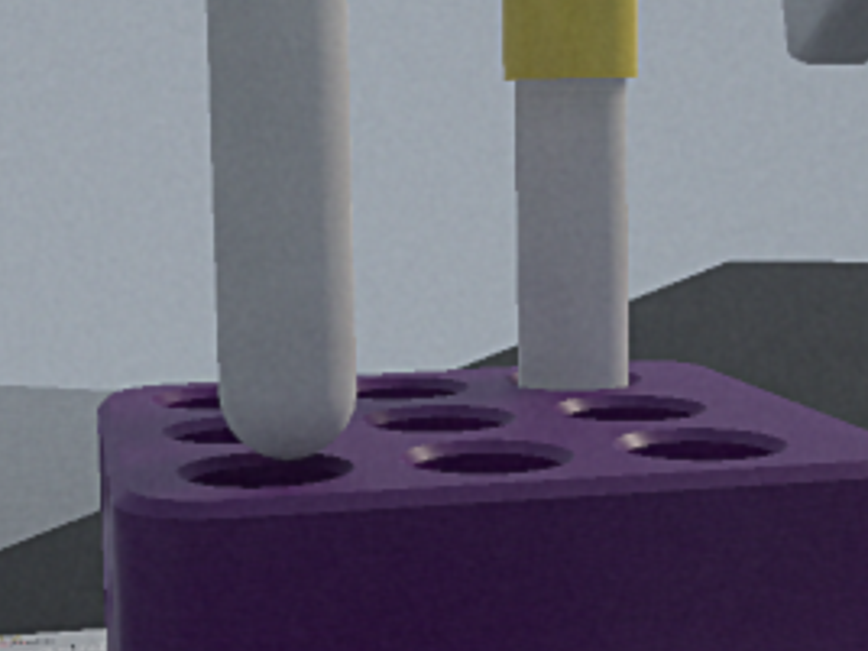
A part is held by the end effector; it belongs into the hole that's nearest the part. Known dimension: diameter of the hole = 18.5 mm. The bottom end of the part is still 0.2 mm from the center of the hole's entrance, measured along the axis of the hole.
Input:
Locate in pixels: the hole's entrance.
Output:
(265, 468)
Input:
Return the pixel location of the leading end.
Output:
(289, 456)
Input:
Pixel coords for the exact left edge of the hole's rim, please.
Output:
(187, 471)
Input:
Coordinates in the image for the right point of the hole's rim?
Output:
(342, 466)
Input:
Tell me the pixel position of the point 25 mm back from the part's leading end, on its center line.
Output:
(283, 253)
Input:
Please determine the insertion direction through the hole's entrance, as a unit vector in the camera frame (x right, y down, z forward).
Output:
[0.03, 0.99, 0.11]
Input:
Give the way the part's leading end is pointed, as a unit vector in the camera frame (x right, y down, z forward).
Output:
[0.02, 0.99, 0.10]
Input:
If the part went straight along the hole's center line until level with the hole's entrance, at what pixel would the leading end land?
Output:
(289, 458)
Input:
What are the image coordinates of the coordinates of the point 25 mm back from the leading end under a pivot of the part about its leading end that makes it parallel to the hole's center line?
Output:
(283, 253)
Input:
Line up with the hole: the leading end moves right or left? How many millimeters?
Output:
3.0 mm left
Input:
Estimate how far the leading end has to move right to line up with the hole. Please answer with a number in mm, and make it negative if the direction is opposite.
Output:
-3.0
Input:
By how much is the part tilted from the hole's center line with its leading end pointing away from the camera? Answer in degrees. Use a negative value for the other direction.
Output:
-1
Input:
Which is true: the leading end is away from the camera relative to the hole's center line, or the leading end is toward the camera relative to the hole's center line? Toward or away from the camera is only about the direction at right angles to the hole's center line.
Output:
Away
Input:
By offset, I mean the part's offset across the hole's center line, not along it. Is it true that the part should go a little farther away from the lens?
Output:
No
